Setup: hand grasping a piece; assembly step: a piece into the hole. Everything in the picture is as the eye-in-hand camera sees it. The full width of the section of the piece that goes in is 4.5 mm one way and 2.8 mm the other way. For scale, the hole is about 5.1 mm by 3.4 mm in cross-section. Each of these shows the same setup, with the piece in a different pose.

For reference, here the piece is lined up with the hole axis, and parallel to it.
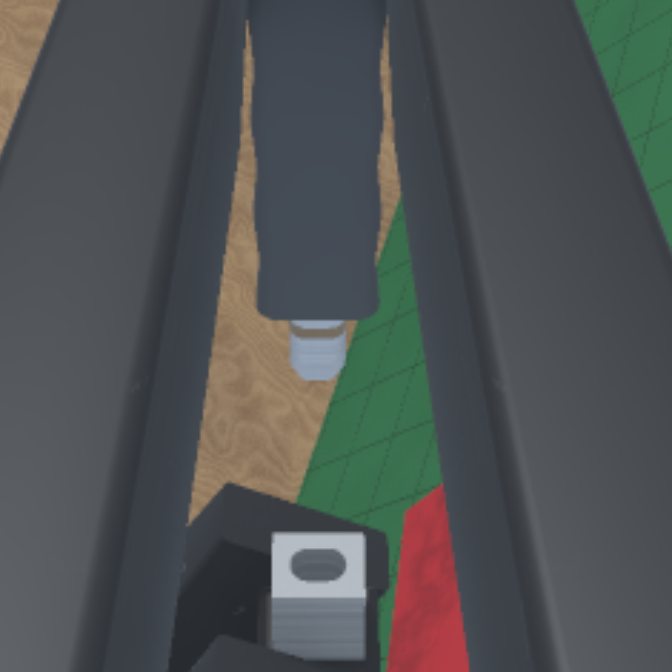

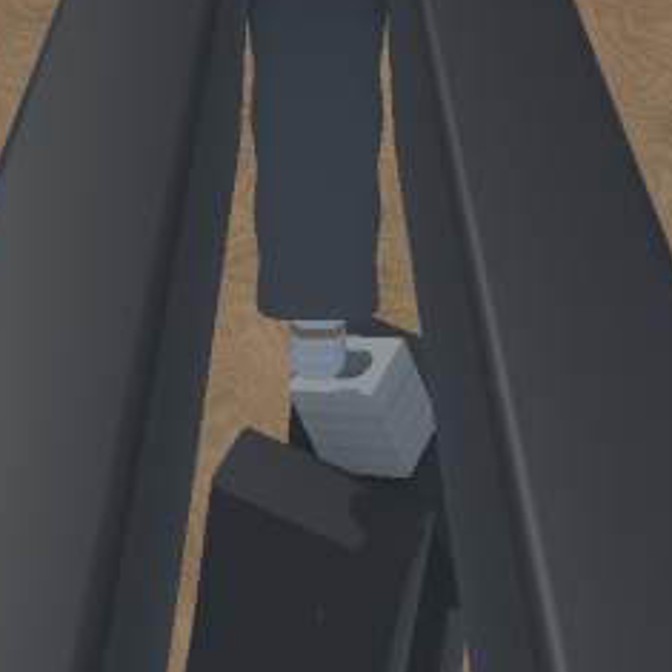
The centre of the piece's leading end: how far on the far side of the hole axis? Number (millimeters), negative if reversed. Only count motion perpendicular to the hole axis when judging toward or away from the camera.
-3
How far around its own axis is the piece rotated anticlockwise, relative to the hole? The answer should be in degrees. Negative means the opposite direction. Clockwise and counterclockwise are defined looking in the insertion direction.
24
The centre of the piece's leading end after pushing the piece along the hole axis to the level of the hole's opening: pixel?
(328, 393)

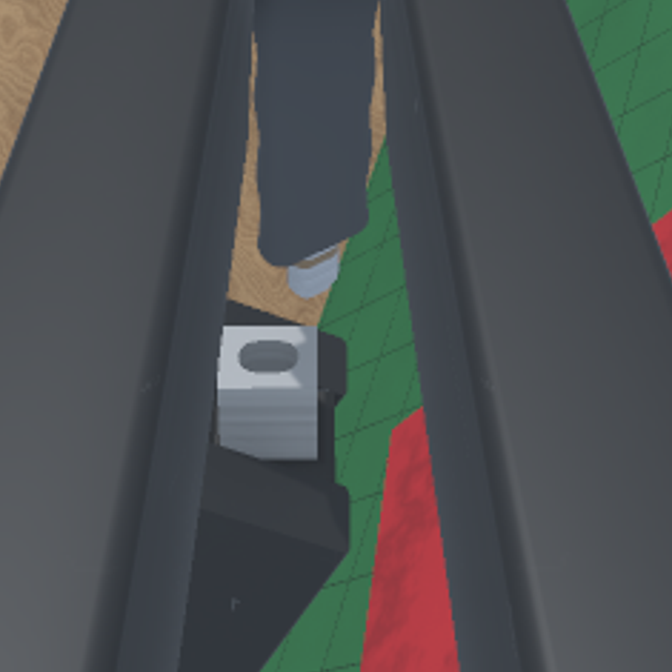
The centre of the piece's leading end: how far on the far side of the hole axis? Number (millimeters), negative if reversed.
6
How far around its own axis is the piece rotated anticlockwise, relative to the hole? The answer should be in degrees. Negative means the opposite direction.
30
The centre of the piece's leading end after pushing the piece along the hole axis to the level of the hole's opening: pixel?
(312, 306)

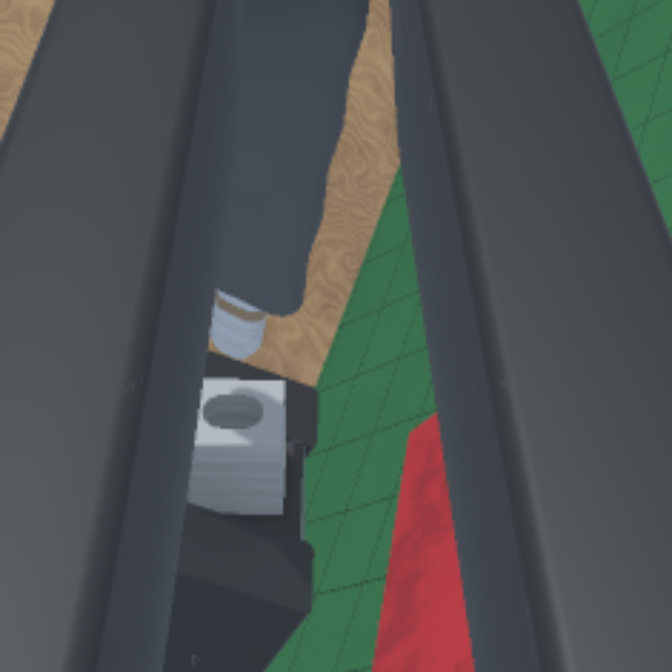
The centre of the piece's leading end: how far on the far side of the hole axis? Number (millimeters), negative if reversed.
3
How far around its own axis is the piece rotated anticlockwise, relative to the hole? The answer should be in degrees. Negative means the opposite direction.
-23
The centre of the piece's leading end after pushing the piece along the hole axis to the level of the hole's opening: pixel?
(234, 385)

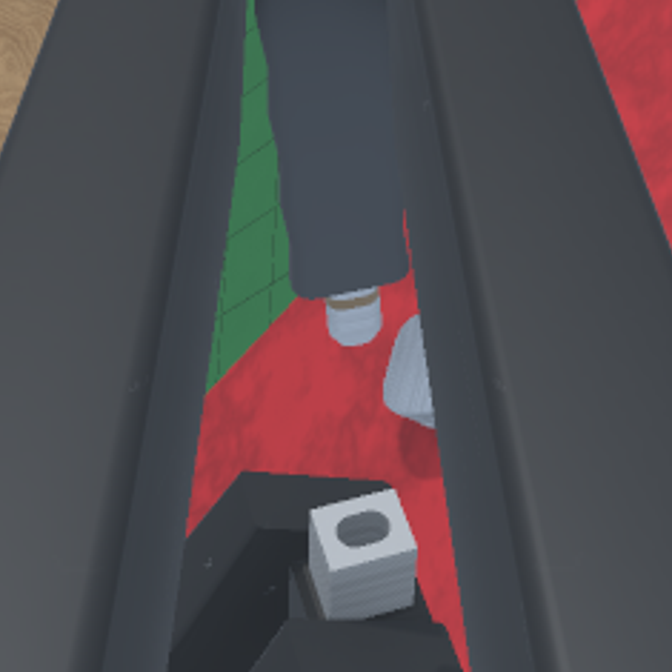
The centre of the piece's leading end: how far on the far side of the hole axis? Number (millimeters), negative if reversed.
0
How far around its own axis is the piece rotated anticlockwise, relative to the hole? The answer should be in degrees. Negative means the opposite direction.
-6
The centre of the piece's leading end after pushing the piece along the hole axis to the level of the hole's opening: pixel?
(348, 526)

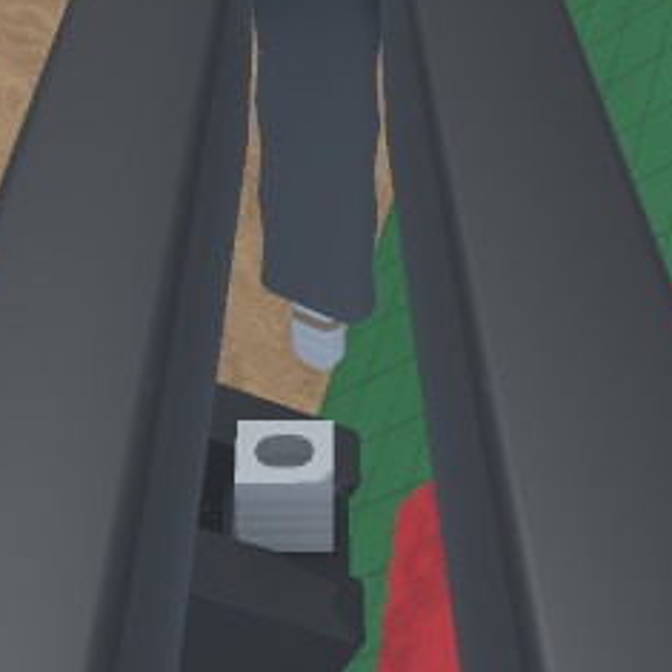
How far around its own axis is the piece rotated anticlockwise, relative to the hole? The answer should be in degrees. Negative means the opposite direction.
-29
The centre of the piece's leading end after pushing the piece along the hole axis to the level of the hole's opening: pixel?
(318, 450)

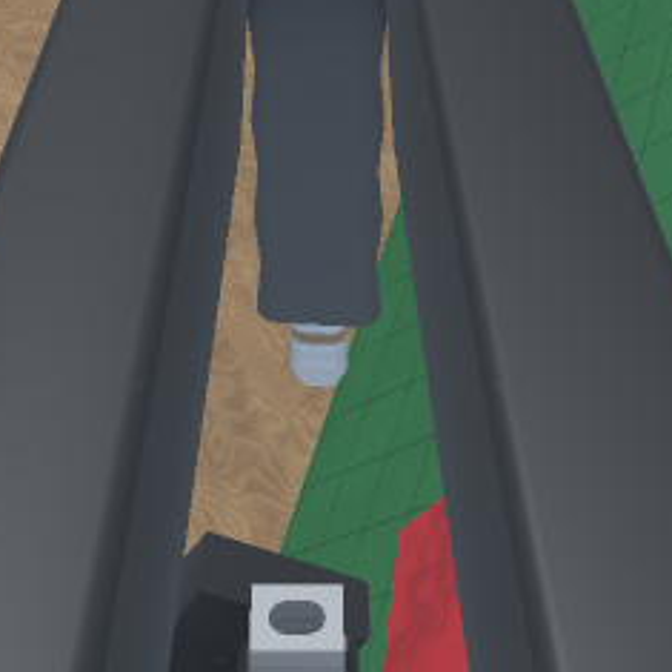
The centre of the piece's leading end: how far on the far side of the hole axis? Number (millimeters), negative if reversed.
2
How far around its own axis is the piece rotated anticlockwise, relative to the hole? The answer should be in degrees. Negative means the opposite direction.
-5
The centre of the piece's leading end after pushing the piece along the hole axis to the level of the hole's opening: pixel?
(319, 596)

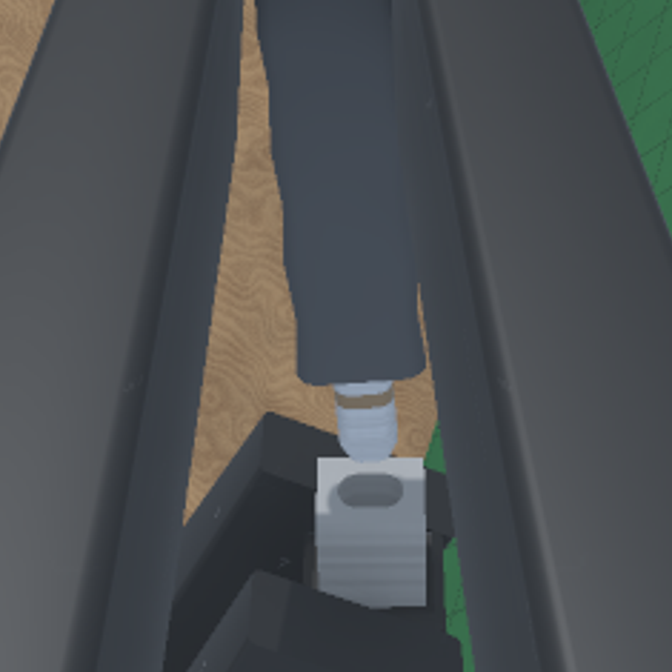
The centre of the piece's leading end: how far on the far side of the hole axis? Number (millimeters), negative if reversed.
1
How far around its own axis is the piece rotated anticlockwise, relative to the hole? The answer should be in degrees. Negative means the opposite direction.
2
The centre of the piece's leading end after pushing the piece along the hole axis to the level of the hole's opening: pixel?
(371, 479)
